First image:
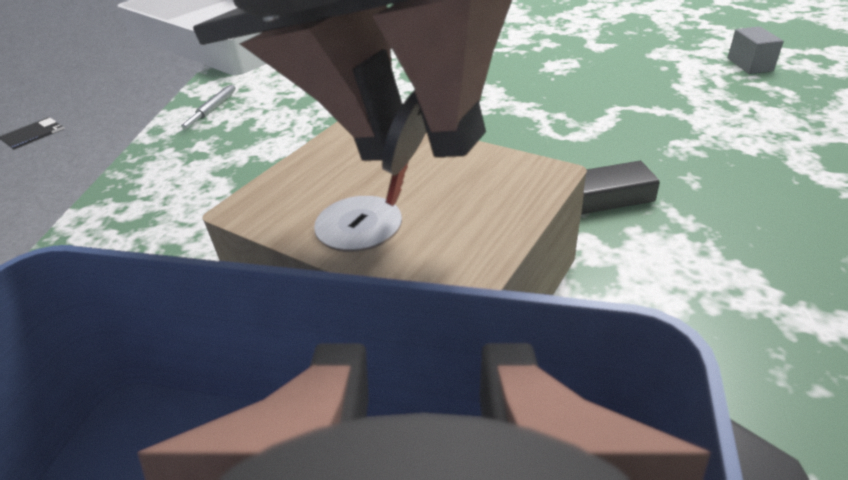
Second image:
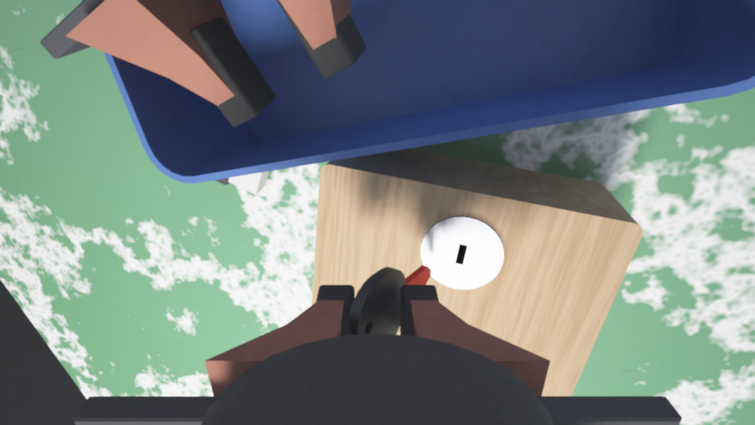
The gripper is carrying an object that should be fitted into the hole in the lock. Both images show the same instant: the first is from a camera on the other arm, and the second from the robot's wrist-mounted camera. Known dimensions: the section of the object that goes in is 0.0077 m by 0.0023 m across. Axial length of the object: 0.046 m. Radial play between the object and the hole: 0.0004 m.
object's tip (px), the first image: x=391, y=203
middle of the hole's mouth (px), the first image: x=357, y=220
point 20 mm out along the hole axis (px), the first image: x=348, y=171
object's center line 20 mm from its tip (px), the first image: x=402, y=160
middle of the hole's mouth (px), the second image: x=461, y=254
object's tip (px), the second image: x=428, y=272
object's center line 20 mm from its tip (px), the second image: x=400, y=295
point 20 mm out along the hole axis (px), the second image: x=458, y=283
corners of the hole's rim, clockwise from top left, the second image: x=459, y=243, x=467, y=245, x=463, y=265, x=454, y=263
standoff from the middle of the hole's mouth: 7 mm
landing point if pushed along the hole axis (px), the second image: x=430, y=263
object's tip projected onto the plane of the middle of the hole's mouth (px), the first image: x=393, y=218
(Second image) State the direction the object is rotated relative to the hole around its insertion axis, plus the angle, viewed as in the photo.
counterclockwise, 7°
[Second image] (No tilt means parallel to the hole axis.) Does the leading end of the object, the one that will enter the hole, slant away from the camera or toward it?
away
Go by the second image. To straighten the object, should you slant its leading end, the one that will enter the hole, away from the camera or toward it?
toward
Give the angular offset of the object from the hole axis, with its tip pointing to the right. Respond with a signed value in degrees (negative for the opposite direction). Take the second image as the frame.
+20
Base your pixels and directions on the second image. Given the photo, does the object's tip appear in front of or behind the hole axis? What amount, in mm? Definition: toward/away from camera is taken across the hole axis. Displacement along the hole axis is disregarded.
6 mm behind
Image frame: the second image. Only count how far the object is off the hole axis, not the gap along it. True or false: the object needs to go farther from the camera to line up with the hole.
False
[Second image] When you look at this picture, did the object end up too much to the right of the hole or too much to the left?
left
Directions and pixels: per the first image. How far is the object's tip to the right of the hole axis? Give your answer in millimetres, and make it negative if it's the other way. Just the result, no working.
+12
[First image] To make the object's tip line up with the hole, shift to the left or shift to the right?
left
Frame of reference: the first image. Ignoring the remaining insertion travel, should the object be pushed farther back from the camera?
Yes.
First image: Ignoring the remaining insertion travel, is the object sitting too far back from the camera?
No.
